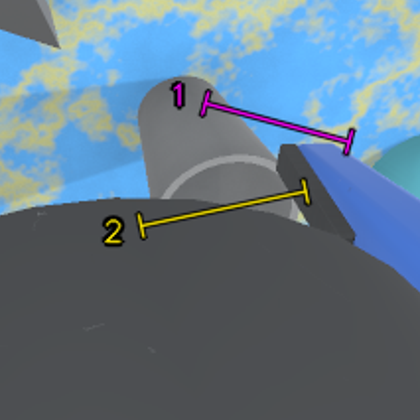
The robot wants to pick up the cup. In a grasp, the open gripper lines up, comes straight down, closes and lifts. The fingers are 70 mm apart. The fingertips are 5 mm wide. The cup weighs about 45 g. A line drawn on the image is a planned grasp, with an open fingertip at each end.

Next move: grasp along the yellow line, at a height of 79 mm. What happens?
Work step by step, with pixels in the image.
Open fingertips: (141, 225) and (305, 191)
Way in: clear.
The fingers overlap it by 5 mm from their tips.
Width at the pads: 60 mm
Once gripped, the pads press on it head-on.
Weight: about 45 g
Center of mass: (200, 157), 4 mm horizontally from the middle of where it's gripped
The pads can hold that.
Answer: It's held firmly, and lifts cleanly.
